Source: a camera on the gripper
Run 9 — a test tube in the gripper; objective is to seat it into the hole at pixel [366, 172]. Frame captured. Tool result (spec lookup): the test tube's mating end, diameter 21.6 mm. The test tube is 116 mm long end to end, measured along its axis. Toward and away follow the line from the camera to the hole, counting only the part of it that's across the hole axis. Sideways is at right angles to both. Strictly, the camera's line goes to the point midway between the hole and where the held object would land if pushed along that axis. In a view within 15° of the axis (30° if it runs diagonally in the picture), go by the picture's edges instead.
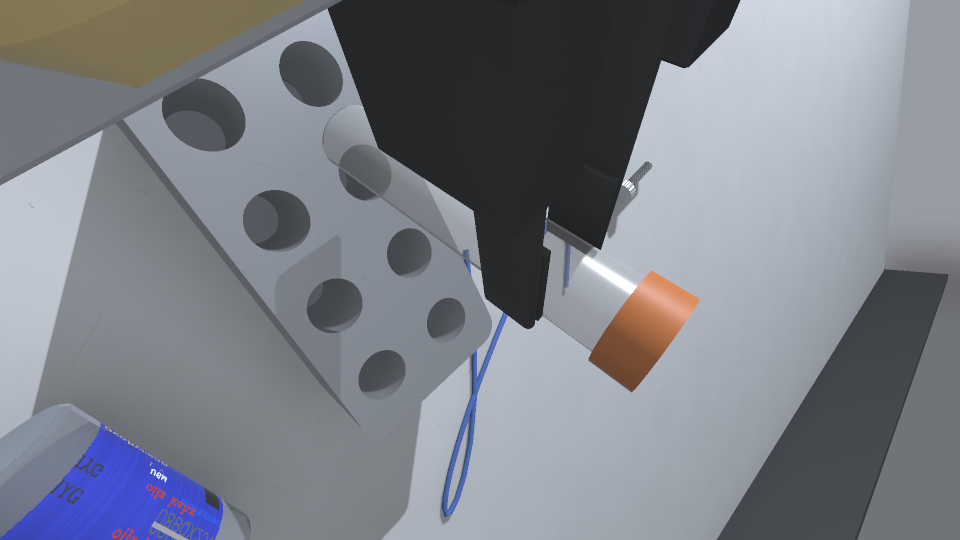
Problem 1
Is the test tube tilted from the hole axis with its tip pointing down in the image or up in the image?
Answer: up

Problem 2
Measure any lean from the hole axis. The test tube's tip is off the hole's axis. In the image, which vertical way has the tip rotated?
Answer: Up

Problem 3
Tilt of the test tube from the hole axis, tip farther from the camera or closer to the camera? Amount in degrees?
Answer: 8° closer

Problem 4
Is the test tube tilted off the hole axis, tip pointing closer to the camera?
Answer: yes

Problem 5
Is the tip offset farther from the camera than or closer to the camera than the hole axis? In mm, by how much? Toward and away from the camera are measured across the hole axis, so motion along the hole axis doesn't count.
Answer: 9.8 mm closer

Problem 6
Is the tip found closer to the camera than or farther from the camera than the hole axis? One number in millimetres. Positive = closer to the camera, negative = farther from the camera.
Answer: 9.8

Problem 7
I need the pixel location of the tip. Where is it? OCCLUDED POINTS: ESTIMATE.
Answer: [349, 135]

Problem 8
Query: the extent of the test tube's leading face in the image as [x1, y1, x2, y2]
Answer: [323, 107, 372, 162]

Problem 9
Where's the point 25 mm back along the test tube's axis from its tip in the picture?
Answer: [397, 168]

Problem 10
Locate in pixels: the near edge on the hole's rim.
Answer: [340, 180]

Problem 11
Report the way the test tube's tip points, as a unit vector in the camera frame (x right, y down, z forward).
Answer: [-0.74, -0.54, 0.40]

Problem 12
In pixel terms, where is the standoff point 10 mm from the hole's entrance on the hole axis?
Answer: [376, 170]

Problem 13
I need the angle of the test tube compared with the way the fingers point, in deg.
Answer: 90

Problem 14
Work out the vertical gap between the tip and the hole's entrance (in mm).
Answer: 19.4

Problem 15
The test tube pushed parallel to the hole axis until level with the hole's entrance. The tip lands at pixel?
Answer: [330, 143]

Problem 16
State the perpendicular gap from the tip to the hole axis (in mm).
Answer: 17.1
